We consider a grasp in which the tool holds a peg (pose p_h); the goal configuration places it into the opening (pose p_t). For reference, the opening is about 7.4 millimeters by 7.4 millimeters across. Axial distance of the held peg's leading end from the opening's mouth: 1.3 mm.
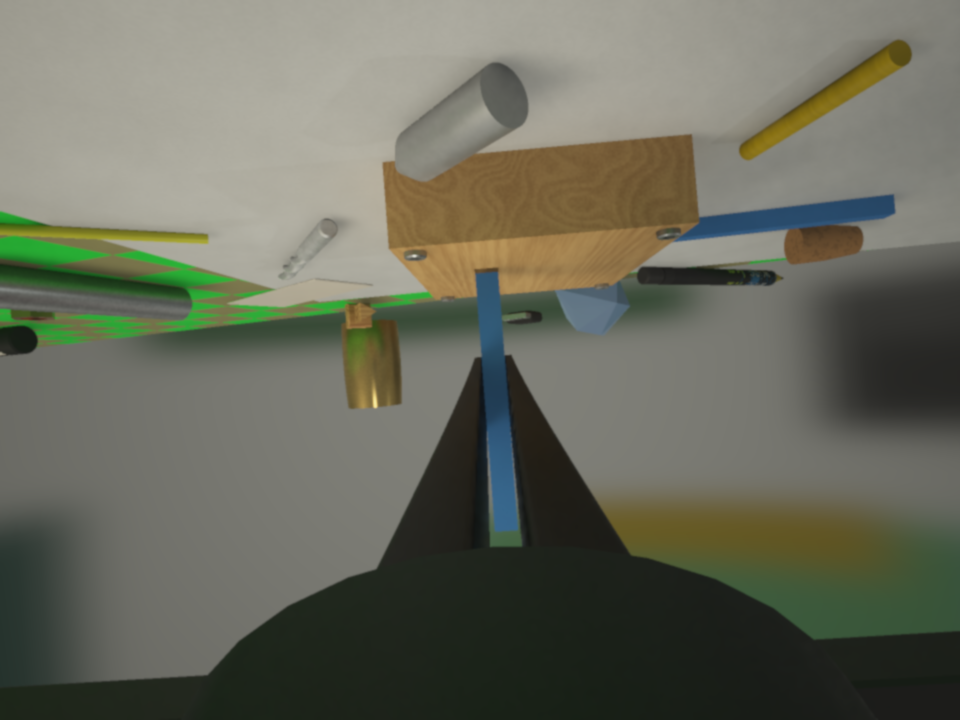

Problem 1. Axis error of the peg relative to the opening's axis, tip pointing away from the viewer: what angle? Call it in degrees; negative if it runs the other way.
0
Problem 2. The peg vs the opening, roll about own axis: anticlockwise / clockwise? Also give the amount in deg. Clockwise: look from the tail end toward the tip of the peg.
0°
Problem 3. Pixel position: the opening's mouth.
(486, 270)
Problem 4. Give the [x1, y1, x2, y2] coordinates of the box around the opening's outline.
[474, 267, 498, 273]
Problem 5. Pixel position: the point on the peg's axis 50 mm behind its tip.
(499, 435)
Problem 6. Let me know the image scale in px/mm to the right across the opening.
3.2
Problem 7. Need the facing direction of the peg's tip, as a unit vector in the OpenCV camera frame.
[-0.08, -1.00, 0.02]
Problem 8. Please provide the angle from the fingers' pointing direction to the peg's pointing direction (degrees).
68°
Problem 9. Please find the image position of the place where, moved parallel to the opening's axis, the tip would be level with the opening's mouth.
(486, 270)
